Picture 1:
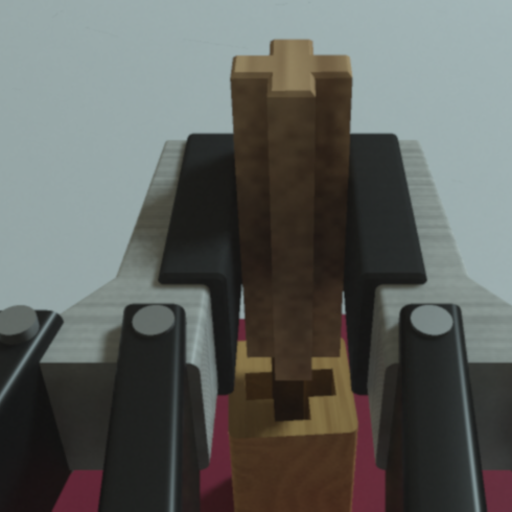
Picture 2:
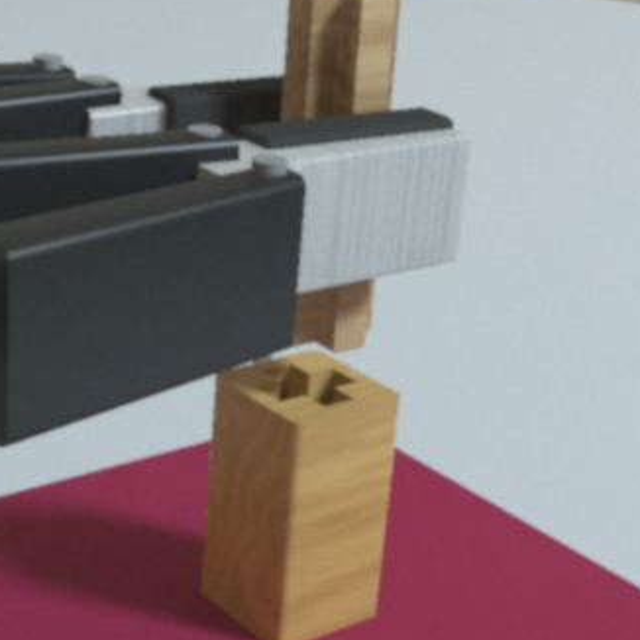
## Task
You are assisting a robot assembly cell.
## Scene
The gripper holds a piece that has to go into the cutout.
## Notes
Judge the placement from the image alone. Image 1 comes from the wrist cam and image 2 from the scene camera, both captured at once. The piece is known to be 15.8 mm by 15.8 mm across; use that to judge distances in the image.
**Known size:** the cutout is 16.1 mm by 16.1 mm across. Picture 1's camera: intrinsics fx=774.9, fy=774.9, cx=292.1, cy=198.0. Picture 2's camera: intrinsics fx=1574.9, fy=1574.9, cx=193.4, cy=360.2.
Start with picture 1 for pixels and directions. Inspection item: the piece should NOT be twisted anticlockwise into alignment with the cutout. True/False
False
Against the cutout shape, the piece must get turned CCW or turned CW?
CCW
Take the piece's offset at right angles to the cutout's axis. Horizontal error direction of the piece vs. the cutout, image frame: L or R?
R
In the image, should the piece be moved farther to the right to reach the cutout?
No
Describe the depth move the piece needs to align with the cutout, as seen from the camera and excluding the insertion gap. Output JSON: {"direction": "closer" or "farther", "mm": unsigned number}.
{"direction": "closer", "mm": 0.9}
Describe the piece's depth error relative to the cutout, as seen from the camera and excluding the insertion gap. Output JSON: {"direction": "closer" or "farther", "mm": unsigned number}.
{"direction": "farther", "mm": 0.9}
